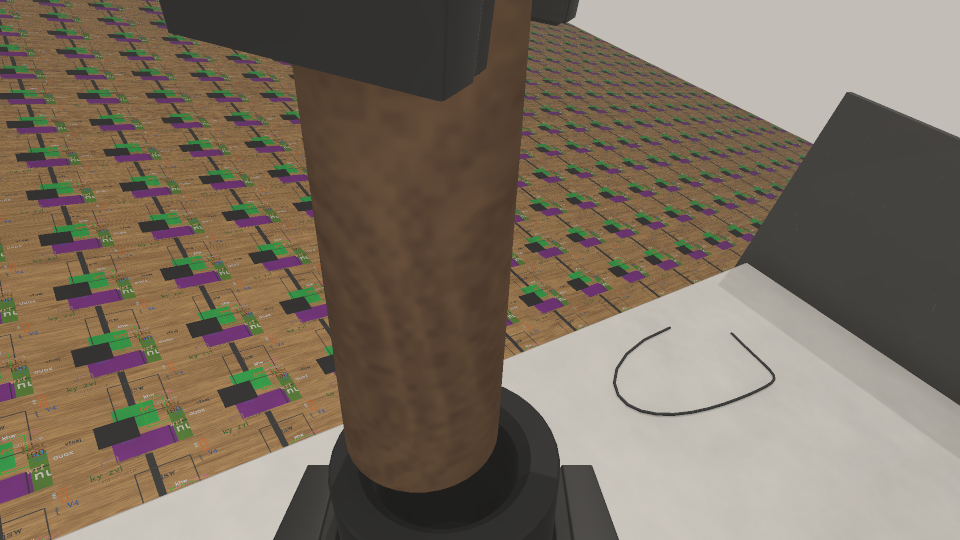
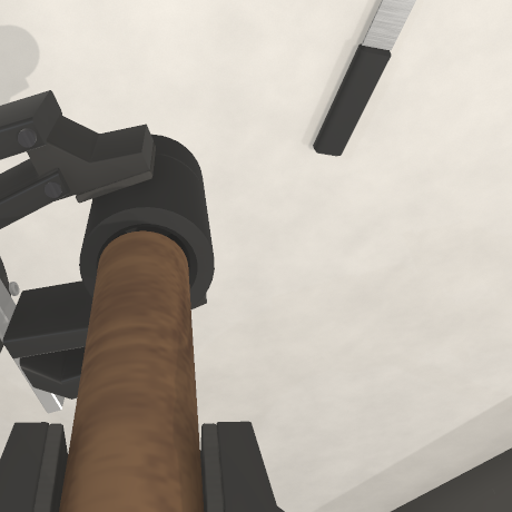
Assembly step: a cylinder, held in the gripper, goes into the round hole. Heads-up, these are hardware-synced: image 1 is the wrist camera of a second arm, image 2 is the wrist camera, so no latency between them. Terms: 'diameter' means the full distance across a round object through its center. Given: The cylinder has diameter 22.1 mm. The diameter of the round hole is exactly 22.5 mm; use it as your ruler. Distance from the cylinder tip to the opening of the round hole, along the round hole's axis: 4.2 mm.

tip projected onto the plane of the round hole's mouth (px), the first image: (424, 451)
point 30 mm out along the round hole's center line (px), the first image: (437, 289)
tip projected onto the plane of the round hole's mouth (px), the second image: (143, 257)
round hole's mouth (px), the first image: (445, 453)
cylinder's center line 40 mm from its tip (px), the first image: (415, 181)
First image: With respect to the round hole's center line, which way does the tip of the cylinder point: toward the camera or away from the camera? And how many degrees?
away, 1°
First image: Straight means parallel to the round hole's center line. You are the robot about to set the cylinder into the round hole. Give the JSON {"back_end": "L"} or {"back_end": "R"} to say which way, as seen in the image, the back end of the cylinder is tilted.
{"back_end": "R"}
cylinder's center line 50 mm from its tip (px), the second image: (135, 428)
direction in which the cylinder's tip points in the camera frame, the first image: [-0.04, 0.84, 0.54]
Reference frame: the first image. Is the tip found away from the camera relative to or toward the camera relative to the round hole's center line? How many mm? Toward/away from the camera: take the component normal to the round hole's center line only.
away, 1 mm
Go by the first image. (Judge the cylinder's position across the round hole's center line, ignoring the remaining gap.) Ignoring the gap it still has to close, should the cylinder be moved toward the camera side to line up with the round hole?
Yes
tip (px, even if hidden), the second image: (143, 266)
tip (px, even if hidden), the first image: (422, 431)
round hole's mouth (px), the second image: (146, 268)
